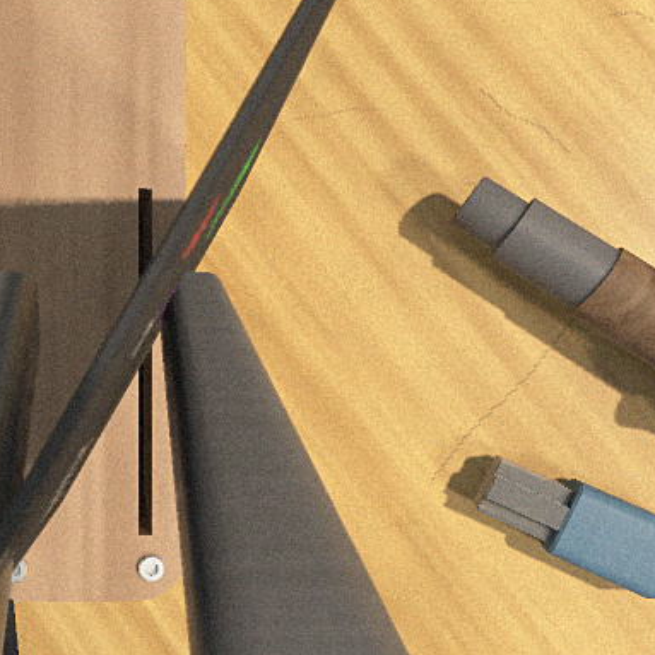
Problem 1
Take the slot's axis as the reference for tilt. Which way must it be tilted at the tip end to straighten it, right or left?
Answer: left
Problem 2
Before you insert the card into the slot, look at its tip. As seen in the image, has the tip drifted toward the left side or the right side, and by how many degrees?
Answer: The right side, 2 degrees
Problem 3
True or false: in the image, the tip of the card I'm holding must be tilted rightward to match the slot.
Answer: False
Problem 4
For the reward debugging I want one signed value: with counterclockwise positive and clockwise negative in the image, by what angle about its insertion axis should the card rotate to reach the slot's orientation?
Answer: 30°
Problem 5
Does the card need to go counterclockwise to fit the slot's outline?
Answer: Yes
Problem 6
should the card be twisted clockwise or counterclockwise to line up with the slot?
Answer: counterclockwise
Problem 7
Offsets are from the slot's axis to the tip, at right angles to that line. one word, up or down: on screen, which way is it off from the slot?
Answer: up
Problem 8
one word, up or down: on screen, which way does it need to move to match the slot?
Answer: down
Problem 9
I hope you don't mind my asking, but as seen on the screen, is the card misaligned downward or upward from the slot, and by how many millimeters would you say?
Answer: Upward, 3 mm
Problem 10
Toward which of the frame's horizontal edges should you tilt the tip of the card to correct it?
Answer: Toward the top edge
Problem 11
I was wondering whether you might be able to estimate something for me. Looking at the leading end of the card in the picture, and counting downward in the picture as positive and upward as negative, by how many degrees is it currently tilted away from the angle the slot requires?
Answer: +4°
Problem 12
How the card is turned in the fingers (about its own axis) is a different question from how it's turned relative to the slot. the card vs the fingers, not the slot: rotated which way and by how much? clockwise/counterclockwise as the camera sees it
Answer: clockwise, 30°
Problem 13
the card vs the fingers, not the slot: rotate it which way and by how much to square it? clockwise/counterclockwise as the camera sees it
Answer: counterclockwise, 30°
